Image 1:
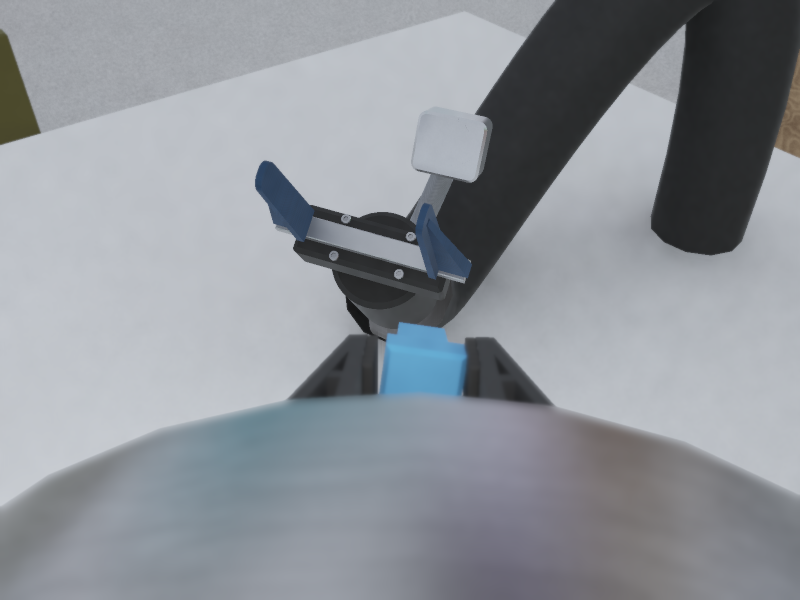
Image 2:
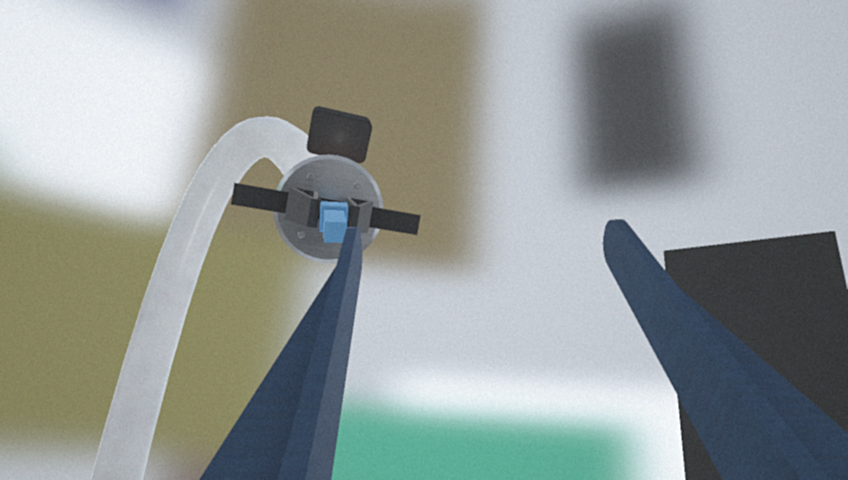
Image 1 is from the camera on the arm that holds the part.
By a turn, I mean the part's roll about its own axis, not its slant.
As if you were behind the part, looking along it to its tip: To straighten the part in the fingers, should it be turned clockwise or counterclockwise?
counterclockwise

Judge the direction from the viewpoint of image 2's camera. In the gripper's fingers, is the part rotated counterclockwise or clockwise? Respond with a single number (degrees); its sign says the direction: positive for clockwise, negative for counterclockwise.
-7.2

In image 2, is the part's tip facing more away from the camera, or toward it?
toward

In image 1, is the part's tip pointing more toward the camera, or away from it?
away

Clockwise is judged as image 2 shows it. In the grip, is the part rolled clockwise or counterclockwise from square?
counterclockwise

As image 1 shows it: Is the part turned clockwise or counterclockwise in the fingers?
clockwise
